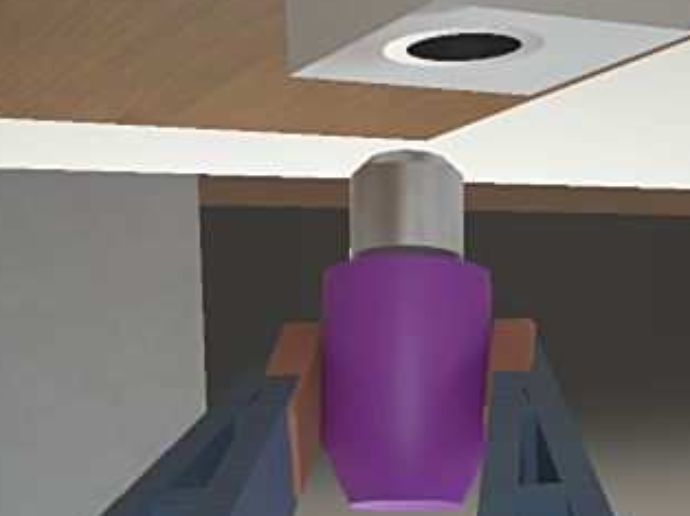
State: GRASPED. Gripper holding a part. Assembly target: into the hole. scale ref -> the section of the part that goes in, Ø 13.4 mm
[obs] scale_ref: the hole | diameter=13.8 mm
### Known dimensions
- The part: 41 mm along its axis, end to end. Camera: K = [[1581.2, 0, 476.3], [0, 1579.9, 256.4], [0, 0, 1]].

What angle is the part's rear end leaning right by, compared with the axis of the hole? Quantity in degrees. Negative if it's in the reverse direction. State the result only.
-3

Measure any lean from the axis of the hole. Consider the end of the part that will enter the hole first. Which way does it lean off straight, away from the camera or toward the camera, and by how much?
Away from the camera, 8°

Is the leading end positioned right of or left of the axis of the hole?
left

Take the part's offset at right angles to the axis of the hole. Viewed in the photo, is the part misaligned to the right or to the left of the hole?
Left

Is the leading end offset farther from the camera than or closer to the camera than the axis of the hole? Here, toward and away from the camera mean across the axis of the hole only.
farther

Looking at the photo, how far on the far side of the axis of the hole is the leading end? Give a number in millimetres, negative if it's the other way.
3.2
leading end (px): (407, 161)
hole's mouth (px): (464, 47)
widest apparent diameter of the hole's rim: 116 px
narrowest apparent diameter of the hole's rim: 28 px
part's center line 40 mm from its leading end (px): (405, 500)
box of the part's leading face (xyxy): [368, 149, 446, 173]
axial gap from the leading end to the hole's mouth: 12.8 mm
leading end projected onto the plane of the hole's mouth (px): (402, 56)
